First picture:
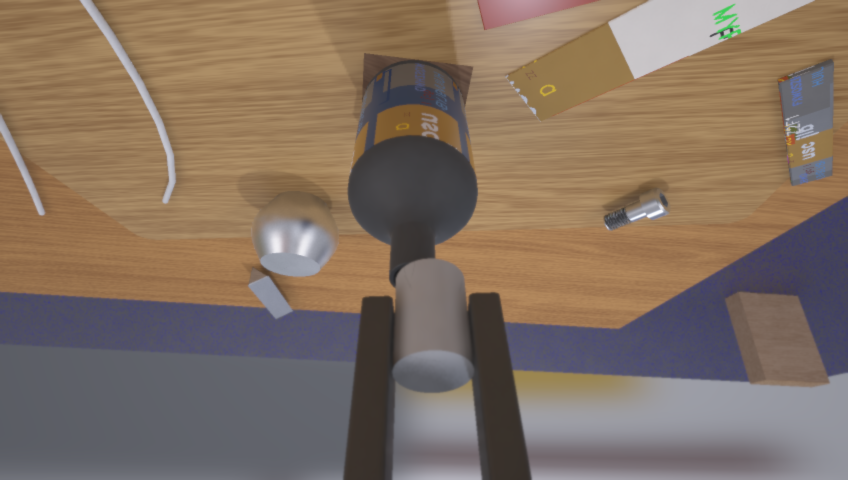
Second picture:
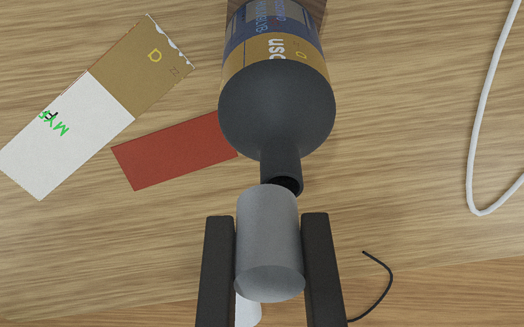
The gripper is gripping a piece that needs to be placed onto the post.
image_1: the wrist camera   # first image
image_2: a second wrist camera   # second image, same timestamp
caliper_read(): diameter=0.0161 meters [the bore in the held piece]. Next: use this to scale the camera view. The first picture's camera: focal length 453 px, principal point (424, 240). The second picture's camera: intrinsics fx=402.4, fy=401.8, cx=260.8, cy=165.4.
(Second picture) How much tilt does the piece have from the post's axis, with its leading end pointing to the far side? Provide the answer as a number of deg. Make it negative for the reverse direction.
0
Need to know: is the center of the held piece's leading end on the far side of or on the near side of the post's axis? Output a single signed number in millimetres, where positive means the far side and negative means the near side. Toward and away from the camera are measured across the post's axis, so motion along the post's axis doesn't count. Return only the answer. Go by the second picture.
3
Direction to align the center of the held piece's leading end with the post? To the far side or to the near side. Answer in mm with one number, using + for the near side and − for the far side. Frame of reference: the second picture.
3
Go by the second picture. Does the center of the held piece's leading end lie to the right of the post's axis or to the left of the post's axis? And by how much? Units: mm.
Left, 6 mm
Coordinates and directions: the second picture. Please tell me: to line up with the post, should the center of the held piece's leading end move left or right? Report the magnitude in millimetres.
Right, 6 mm
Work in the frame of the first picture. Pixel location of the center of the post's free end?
(412, 278)
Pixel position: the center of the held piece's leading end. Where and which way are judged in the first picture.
(430, 281)
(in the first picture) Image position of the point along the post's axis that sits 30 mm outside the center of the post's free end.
(412, 363)
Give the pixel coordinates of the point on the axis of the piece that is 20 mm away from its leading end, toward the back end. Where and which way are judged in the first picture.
(432, 337)
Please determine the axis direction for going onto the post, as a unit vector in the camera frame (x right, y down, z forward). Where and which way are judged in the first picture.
[-0.02, -0.69, 0.72]
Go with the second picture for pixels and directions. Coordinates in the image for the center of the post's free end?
(282, 188)
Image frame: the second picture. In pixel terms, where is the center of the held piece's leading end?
(266, 204)
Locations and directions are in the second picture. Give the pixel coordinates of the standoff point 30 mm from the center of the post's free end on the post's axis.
(287, 263)
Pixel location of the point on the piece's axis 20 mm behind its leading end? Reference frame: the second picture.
(268, 253)
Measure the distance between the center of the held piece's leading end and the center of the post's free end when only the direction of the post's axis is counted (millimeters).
4 mm
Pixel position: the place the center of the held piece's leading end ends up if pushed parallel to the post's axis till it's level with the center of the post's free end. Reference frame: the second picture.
(266, 195)
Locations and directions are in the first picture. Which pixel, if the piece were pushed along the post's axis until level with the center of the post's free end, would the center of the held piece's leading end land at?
(429, 271)
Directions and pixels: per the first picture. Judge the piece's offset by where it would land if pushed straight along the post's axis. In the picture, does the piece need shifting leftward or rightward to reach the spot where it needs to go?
It needs shifting leftward.
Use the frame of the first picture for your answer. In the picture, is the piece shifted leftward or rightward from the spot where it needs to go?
It's shifted rightward.
